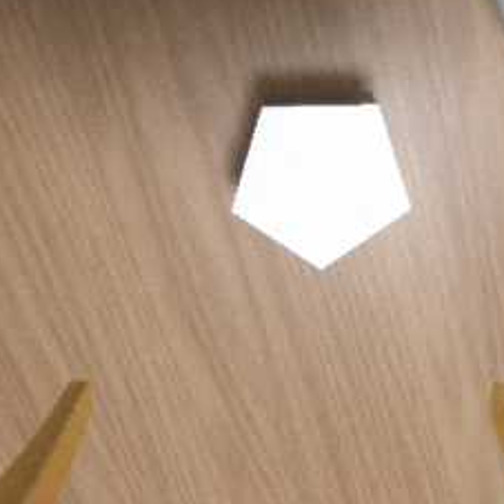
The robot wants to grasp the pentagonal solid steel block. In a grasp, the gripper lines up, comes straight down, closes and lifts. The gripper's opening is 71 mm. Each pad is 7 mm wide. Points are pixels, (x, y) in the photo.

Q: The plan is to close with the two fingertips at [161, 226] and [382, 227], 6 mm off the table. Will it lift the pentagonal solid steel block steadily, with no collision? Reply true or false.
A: false
